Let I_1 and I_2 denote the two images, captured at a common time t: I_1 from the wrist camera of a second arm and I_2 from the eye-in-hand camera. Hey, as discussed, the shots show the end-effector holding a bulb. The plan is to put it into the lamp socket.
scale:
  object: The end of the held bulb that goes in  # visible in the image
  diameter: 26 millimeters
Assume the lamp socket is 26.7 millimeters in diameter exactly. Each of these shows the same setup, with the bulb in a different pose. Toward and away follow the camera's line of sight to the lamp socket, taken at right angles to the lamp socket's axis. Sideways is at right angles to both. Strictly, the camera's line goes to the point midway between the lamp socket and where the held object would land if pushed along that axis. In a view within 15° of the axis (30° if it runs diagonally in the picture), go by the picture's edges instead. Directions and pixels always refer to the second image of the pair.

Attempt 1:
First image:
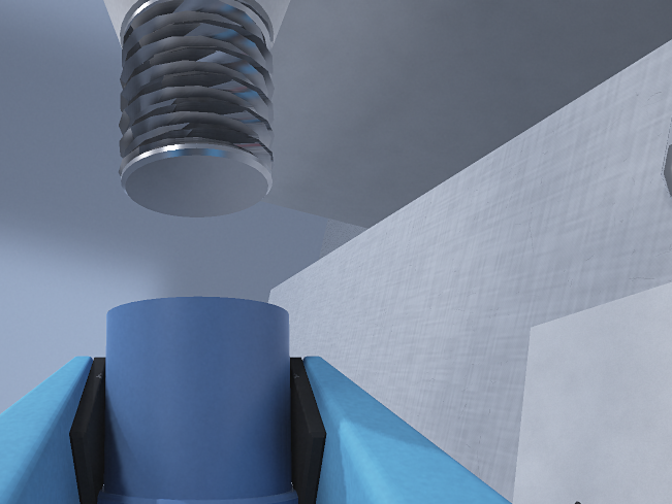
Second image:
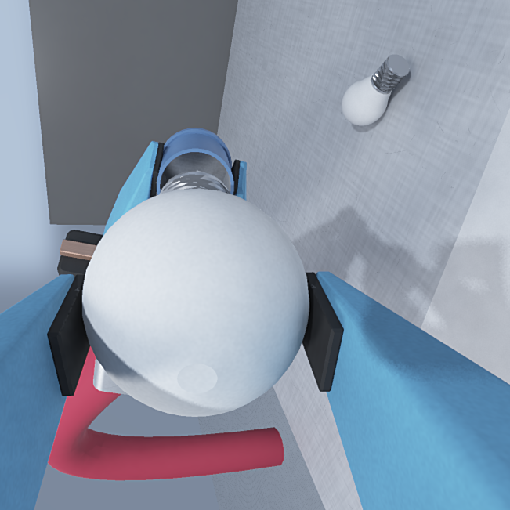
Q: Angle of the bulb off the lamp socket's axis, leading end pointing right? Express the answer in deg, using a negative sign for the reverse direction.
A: 0
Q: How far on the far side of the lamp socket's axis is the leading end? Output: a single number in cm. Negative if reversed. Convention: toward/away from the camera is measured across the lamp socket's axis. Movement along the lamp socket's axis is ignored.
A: -0.02
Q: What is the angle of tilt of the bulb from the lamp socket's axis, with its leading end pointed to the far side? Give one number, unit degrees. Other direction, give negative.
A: 0

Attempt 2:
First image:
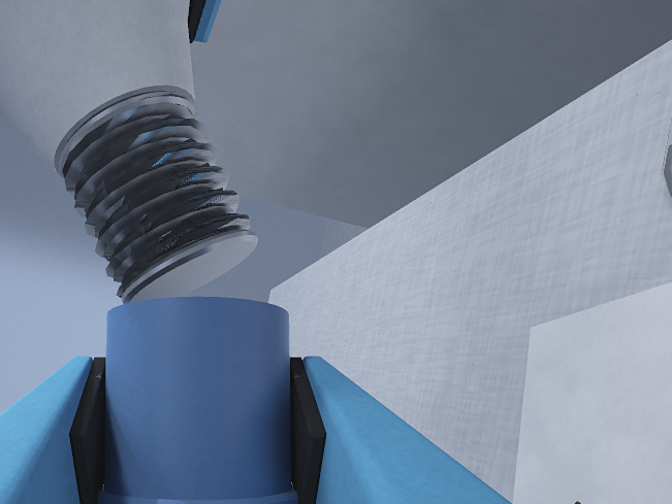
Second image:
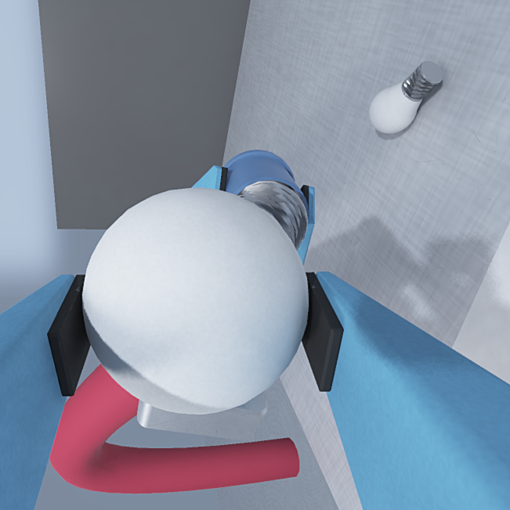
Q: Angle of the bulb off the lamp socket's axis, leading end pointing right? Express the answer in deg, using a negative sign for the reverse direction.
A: 22
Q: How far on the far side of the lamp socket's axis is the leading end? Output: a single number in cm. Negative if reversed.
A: -0.25
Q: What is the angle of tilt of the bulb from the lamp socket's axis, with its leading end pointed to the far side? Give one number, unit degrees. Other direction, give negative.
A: 14

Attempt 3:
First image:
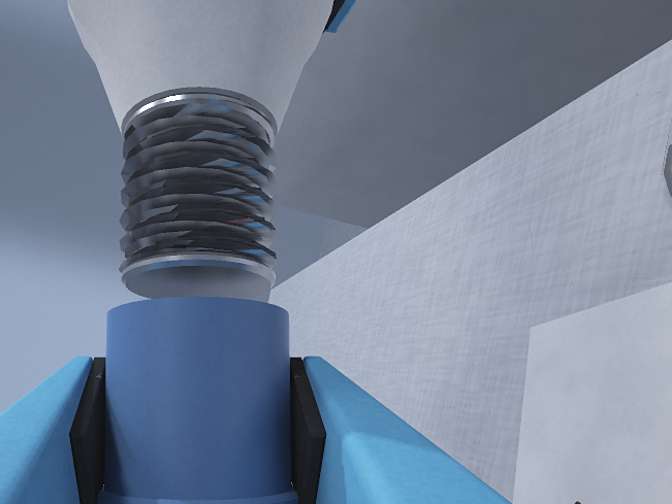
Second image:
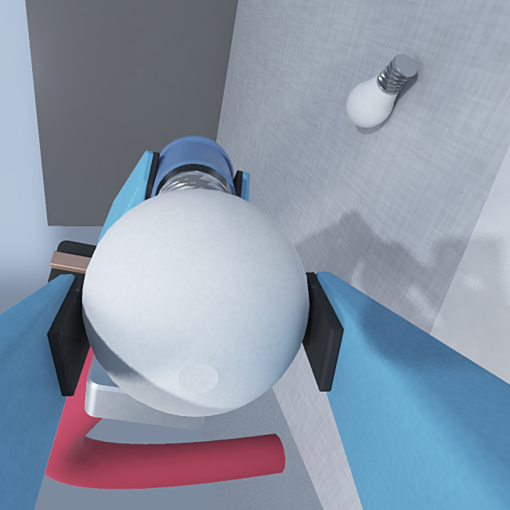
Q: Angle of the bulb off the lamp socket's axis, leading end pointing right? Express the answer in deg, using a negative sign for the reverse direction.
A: 0
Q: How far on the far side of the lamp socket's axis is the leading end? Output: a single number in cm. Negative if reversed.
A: 0.00
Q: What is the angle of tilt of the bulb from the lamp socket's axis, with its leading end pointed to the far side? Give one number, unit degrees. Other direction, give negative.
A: 0

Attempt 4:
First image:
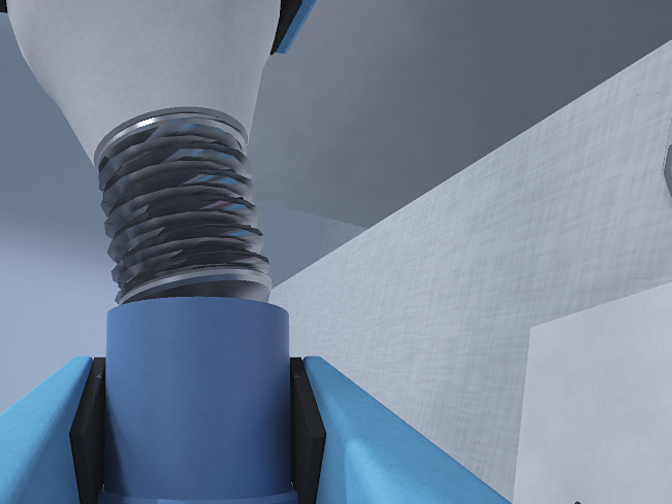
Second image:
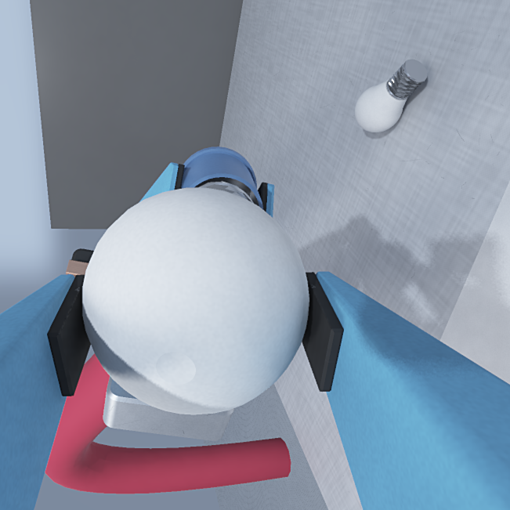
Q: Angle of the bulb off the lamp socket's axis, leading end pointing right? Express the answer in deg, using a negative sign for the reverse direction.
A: 8
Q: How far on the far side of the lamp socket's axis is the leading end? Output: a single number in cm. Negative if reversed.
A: 0.02
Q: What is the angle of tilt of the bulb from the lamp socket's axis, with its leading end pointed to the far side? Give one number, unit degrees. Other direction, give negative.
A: 5

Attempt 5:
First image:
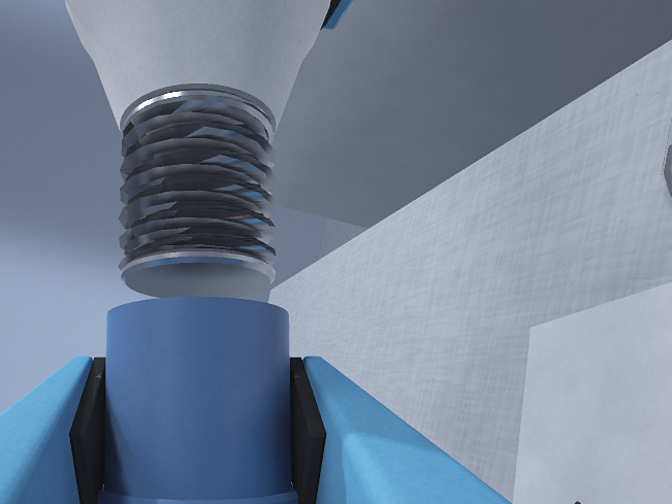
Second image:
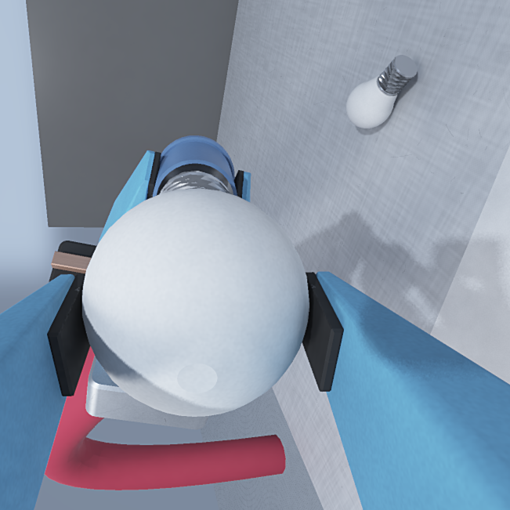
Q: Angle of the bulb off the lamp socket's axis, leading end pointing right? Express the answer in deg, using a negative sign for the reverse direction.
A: 0
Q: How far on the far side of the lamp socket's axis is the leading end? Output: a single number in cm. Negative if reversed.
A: 0.00
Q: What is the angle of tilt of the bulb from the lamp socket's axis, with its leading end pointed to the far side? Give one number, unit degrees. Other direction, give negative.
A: 0

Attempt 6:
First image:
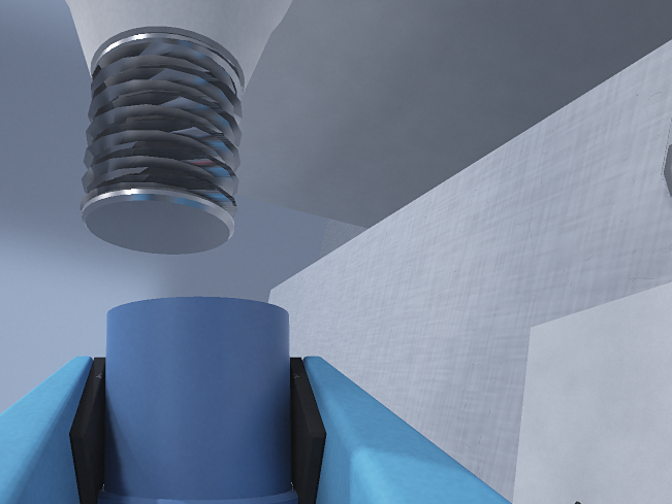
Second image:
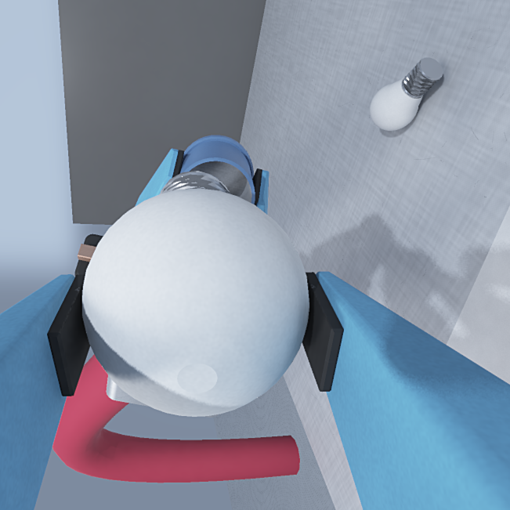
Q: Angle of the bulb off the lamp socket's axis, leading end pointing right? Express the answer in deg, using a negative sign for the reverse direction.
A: -3
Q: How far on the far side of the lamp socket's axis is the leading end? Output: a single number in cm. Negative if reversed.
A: -0.10
